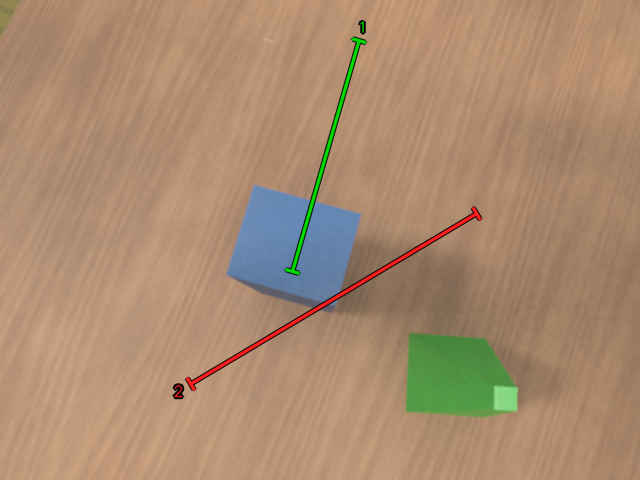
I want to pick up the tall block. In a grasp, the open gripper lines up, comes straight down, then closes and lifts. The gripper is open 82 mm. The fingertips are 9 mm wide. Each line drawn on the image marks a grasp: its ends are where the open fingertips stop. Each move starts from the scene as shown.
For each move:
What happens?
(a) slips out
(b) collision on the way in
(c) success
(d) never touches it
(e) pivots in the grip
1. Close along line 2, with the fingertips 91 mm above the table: d
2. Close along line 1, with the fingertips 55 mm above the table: b
